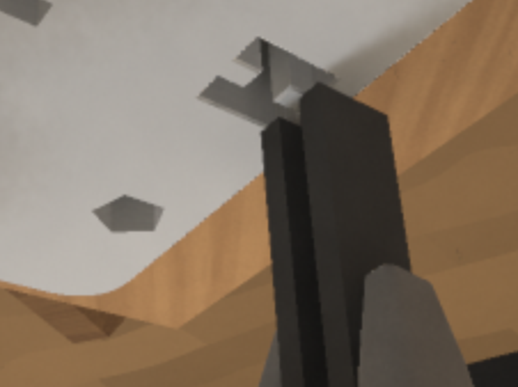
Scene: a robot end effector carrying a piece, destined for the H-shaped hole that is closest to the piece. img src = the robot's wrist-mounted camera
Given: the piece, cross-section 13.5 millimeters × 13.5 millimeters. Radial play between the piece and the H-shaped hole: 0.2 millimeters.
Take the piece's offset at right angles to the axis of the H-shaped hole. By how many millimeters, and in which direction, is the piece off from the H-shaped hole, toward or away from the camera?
7.7 mm away from the camera
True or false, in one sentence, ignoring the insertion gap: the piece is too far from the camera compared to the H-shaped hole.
True, it is too far from the camera.
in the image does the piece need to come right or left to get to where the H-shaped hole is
left
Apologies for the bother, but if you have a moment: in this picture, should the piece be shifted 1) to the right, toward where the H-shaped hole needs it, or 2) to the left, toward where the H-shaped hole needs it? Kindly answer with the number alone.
2
